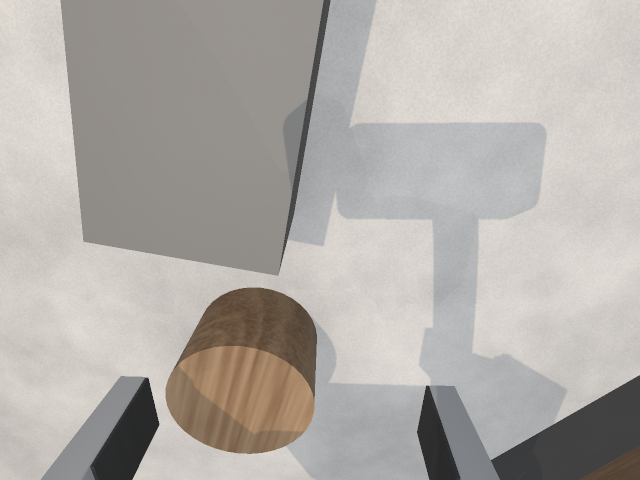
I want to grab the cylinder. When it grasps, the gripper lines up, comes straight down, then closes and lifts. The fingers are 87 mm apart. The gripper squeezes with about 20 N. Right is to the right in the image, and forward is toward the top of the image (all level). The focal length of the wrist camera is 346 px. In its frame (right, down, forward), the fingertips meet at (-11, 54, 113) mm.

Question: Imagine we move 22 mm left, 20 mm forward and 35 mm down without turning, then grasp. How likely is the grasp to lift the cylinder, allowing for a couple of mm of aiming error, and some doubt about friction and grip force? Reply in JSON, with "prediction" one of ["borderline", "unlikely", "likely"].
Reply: {"prediction": "unlikely"}

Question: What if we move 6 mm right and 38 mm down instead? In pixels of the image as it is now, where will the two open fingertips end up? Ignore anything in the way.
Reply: (207, 327) and (411, 333)
